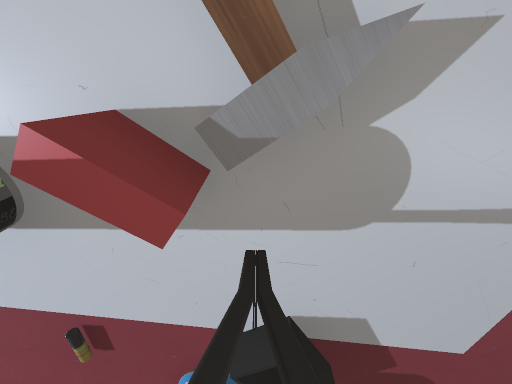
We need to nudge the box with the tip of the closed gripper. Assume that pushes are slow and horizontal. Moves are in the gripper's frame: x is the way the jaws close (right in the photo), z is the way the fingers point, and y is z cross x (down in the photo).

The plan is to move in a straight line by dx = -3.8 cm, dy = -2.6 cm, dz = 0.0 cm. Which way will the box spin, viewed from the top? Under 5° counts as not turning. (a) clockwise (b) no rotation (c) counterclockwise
b

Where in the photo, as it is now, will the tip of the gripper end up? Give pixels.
(176, 215)

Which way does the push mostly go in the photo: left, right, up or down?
left
